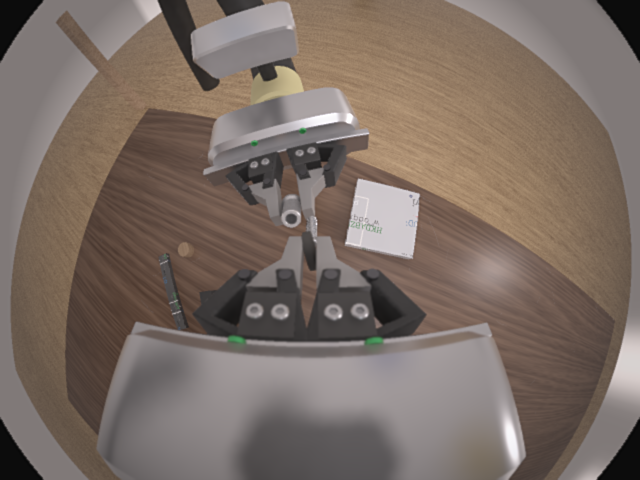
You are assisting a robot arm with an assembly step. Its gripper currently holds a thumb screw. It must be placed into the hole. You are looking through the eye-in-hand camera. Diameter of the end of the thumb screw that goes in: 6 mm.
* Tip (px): [311, 220]
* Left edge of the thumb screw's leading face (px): [306, 220]
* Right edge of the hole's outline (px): [297, 219]
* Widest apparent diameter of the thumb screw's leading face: 10 px
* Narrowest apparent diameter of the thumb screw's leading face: 9 px
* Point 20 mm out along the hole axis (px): [289, 237]
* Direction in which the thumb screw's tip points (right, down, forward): [-0.01, -0.53, 0.85]
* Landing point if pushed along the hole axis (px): [311, 220]
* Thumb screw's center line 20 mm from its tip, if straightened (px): [313, 238]
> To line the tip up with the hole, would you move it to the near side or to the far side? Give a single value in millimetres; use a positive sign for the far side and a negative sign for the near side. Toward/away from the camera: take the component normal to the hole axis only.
-1
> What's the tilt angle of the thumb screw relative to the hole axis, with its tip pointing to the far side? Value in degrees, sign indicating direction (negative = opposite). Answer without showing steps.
0
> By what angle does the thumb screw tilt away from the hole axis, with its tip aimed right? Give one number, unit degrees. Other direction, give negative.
4
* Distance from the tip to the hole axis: 12 mm
